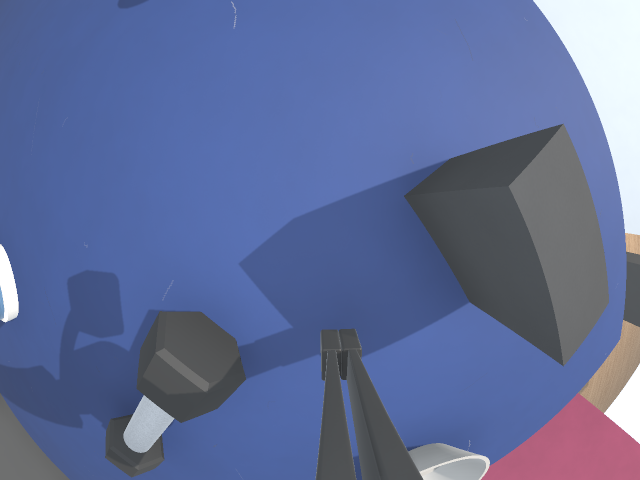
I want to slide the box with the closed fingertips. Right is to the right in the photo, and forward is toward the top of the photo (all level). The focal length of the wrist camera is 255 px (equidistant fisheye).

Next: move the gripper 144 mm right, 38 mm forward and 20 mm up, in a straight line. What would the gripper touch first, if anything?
The box
